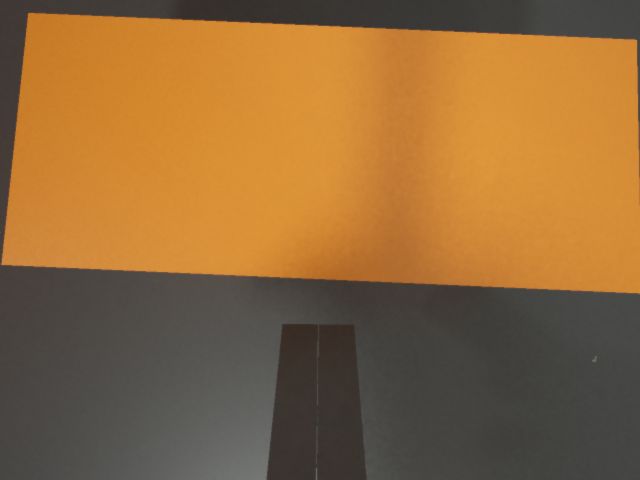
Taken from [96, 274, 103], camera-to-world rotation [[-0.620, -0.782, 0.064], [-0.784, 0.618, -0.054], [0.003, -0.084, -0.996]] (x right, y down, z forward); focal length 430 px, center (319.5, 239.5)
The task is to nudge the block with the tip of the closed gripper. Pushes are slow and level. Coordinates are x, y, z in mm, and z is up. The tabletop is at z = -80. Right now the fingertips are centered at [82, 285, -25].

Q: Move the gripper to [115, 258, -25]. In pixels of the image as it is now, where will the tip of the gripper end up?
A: [321, 191]

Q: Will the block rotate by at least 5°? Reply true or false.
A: false

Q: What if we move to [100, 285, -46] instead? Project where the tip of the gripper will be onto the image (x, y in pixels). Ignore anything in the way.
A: [286, 286]
